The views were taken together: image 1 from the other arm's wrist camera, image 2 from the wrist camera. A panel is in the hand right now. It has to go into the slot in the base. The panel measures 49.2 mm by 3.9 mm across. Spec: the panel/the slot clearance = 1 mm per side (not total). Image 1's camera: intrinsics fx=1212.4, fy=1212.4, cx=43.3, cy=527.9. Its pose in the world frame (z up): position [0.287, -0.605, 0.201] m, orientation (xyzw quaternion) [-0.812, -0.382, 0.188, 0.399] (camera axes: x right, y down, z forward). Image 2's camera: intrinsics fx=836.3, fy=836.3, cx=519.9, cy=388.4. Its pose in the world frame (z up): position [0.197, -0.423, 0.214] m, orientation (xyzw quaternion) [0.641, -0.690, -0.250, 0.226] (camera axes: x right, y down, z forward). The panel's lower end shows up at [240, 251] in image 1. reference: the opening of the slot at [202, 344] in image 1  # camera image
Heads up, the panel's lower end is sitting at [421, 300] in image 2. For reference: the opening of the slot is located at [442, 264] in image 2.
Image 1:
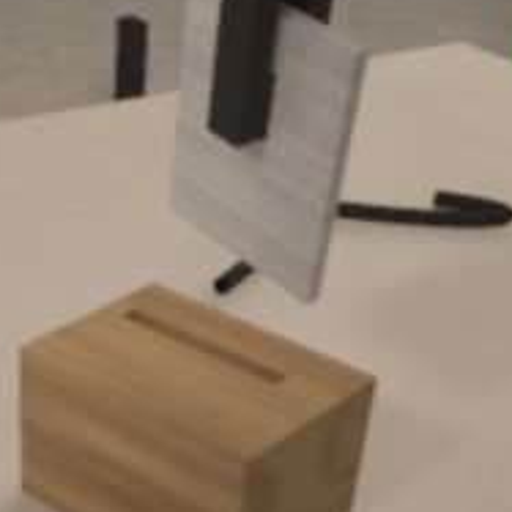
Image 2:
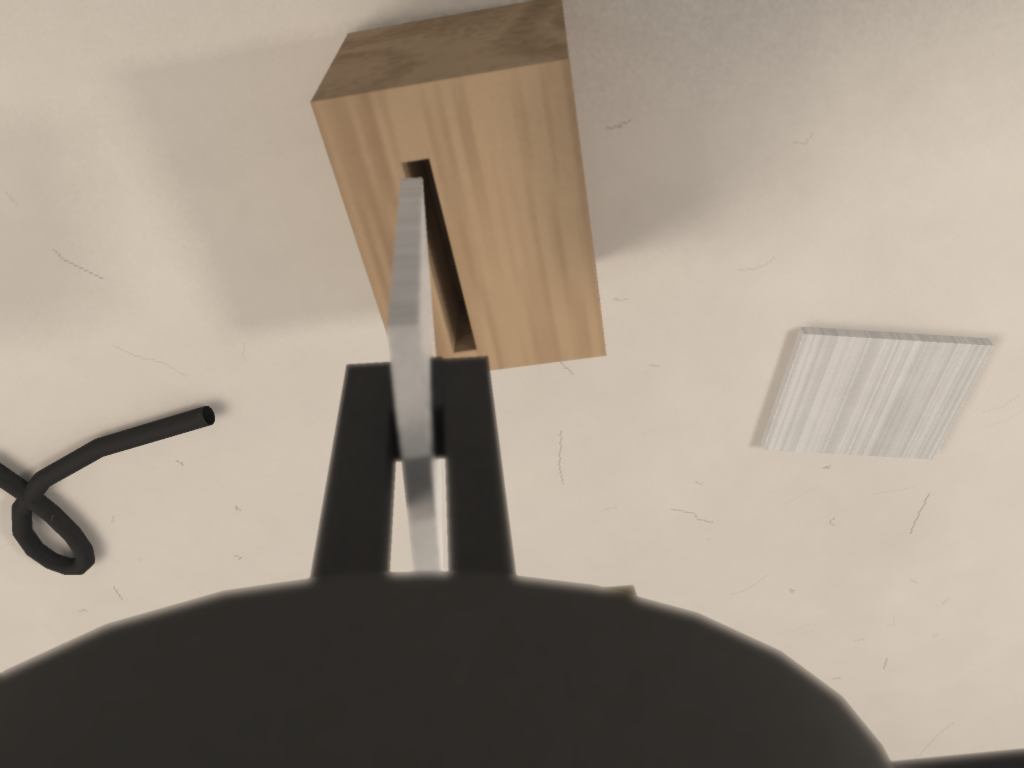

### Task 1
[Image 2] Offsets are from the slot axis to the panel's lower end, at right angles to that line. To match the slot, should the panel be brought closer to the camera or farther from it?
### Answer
Farther
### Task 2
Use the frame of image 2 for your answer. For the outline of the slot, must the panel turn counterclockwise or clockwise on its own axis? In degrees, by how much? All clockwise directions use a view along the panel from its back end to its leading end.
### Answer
9.0° counterclockwise
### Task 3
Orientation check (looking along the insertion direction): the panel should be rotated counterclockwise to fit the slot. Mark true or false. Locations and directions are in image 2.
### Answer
True
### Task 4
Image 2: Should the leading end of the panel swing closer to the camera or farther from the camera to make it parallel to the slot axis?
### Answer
Closer
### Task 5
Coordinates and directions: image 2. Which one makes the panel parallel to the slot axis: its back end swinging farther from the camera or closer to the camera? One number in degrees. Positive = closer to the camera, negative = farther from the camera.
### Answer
-9.3
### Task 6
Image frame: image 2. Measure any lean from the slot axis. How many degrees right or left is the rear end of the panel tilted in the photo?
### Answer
4.0° right.
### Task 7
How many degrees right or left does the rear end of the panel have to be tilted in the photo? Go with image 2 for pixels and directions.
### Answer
4.0° left.
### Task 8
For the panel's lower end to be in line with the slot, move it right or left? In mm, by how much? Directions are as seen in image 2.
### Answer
3.1 mm right
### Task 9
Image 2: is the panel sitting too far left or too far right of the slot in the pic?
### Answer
too far left
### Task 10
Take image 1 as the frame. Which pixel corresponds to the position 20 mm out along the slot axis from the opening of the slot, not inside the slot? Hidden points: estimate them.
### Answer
[208, 273]
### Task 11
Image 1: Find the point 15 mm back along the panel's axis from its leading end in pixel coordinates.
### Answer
[248, 197]
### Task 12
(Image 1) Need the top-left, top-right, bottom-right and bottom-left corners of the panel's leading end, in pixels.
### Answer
[168, 207], [180, 202], [318, 299], [306, 306]
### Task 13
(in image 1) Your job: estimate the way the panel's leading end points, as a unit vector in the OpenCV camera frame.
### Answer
[0.00, 0.67, 0.74]
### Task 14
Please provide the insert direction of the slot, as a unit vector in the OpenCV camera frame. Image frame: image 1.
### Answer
[0.00, 0.79, 0.61]
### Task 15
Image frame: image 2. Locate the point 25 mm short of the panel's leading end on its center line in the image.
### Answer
[420, 361]
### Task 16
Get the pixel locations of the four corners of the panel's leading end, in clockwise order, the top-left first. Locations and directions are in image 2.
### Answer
[400, 178], [422, 177], [439, 404], [421, 405]
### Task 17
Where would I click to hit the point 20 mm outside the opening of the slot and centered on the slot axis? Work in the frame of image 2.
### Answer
[434, 312]
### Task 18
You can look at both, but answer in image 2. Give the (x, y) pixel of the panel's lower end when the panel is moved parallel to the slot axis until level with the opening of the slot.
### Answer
[434, 229]
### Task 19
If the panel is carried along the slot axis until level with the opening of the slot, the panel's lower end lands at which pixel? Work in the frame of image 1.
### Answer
[229, 357]
